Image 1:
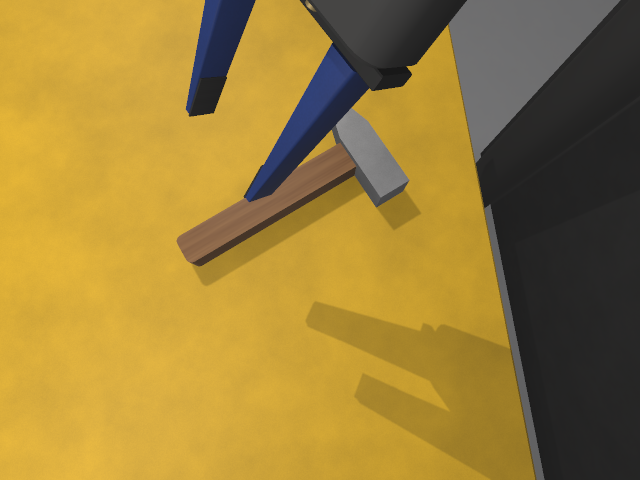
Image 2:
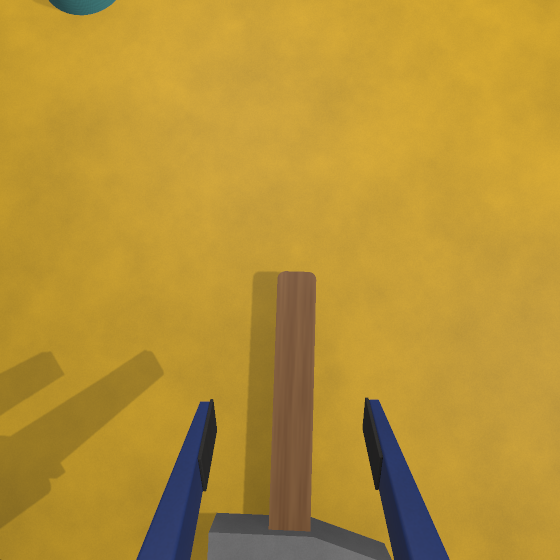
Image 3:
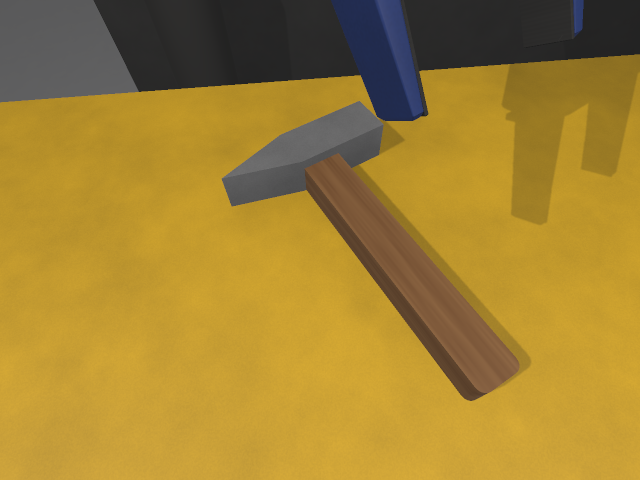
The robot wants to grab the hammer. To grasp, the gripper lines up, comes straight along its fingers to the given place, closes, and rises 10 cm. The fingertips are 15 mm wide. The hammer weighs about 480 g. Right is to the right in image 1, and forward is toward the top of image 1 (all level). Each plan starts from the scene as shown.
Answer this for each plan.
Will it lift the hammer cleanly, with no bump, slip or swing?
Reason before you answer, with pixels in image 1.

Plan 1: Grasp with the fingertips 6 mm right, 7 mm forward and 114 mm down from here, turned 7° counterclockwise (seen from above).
Open fingertips: (248, 182) and (290, 229)
Their height above the table: 11 mm
Way in: clear.
The fingers overlap it by 16 mm from their tips.
Width at the pads: 27 mm
Once gripped, the pads press on it about 5° from head-on.
Weight: about 480 g
Center of mass: (355, 157)
That's more twist than the pads can resist.
Answer: No.

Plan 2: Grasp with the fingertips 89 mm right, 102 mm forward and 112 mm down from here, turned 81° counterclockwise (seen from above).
Open fingertips: (342, 107) and (398, 83)
Their height above the table: 13 mm
Way in: a finger hits the hammer at (338, 98).
Answer: No.
